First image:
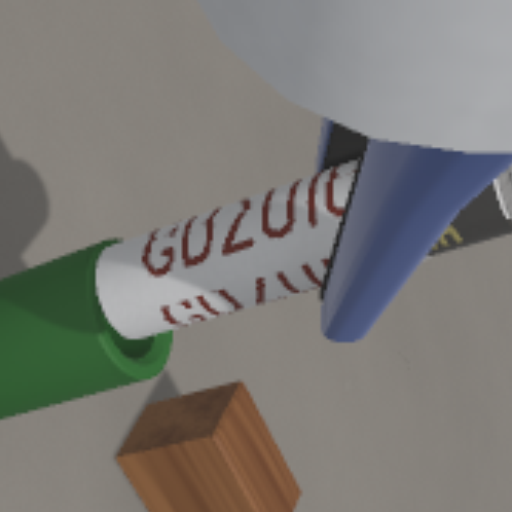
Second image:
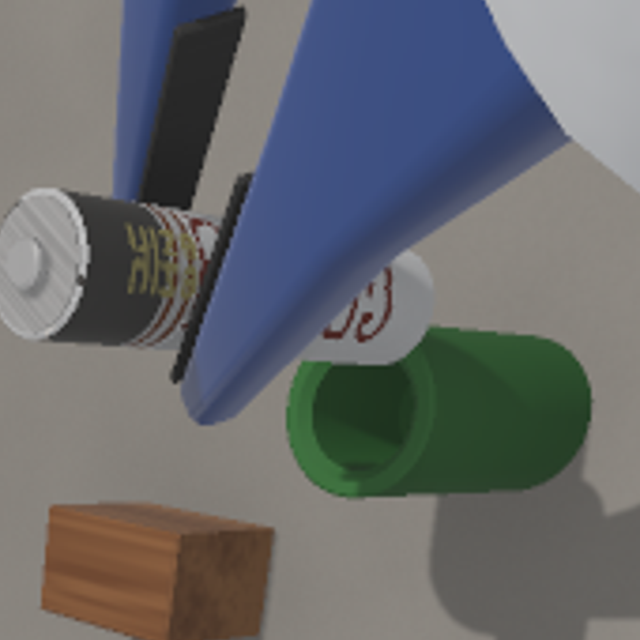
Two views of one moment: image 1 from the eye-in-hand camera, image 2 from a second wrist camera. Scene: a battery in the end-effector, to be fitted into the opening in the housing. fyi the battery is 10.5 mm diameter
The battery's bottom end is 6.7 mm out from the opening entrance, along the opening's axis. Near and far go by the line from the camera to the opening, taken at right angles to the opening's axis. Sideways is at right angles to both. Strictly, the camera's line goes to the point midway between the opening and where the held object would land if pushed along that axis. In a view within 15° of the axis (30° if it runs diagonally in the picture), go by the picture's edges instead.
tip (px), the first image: (122, 293)
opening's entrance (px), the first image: (133, 308)
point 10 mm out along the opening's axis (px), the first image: (200, 287)
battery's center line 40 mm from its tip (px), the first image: (469, 184)
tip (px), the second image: (386, 307)
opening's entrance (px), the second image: (354, 410)
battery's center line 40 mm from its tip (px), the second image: (73, 269)
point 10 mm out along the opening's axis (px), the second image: (294, 409)
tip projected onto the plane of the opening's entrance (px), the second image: (426, 311)
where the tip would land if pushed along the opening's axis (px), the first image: (76, 309)
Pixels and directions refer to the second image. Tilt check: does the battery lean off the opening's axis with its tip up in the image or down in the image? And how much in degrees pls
0°
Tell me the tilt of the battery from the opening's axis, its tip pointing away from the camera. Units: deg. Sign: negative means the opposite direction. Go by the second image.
-1
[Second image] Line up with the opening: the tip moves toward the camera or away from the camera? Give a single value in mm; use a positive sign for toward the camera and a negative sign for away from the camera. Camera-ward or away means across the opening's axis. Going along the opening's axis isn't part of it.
-6.4
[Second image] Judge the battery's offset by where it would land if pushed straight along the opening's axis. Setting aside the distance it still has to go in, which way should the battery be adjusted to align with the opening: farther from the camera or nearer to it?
Farther
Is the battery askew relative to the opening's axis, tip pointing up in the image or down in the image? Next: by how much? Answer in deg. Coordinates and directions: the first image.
up, 1°
